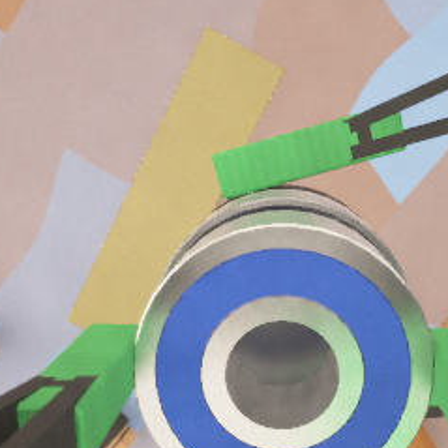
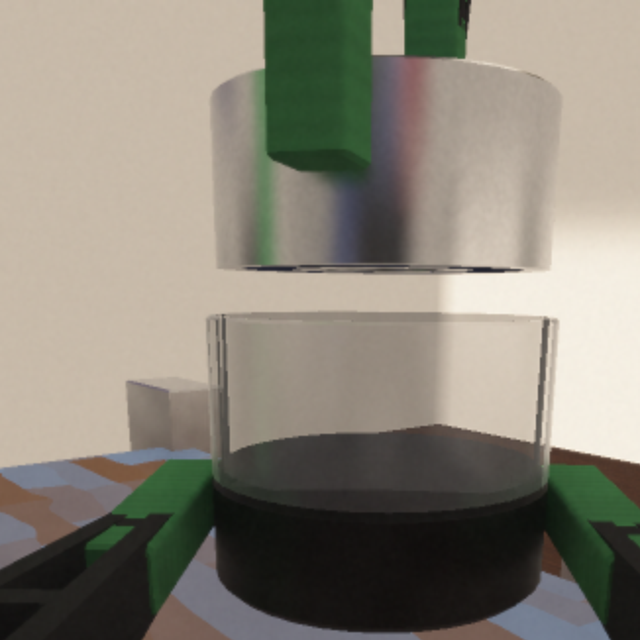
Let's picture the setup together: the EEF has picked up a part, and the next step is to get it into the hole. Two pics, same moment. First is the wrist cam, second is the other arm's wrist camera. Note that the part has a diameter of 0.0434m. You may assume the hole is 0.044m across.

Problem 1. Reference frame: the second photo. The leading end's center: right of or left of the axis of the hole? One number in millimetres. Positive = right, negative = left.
0

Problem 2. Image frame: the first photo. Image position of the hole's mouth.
x=282, y=331

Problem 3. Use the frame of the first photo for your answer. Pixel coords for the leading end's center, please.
x=282, y=339

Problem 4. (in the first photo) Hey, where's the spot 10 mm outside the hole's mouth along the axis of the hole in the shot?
x=282, y=346

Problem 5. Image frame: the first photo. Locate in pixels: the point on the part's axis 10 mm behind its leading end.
x=282, y=356

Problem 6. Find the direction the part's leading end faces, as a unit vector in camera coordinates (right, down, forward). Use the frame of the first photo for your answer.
[0.05, -0.29, 0.96]

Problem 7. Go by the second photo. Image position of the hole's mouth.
x=381, y=315

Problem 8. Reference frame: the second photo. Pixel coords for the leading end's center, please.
x=382, y=270

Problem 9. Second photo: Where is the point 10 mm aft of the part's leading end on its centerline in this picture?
x=383, y=189

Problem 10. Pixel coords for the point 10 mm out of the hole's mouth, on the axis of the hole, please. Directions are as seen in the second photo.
x=383, y=237

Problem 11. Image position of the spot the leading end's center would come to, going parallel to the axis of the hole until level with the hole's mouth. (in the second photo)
x=381, y=315

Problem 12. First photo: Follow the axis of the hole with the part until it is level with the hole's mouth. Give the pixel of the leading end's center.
x=282, y=331
